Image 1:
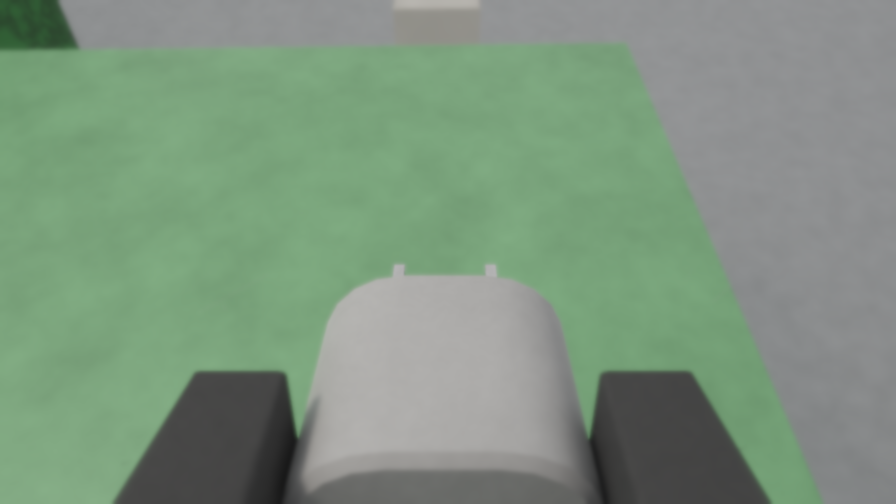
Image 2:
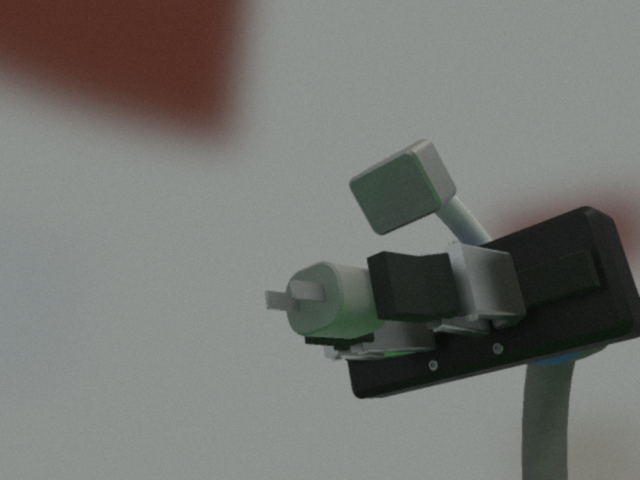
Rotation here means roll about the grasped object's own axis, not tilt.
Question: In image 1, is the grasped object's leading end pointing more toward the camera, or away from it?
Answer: Away
